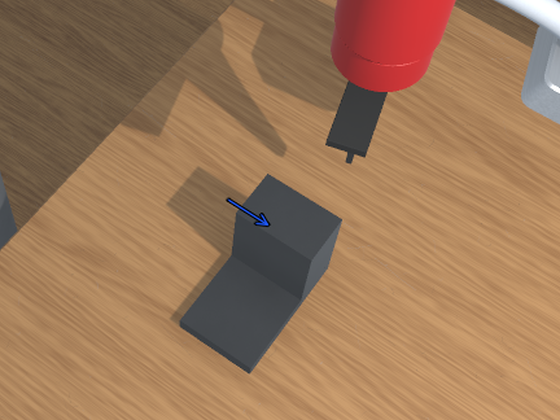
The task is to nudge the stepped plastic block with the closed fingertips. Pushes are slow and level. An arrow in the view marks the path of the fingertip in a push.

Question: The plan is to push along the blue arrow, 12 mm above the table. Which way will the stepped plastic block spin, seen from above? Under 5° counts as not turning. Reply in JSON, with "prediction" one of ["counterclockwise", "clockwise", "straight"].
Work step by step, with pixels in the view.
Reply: The push goes from (228, 199) to (267, 224).
In the view, it goes mostly right.
The center of mass is at (274, 257). Projected to the push's height, it's at (272, 268).
The push's line passes above the center of mass.
Pushing right, above the center of mass, turns it clockwise.
Answer: {"prediction": "clockwise"}
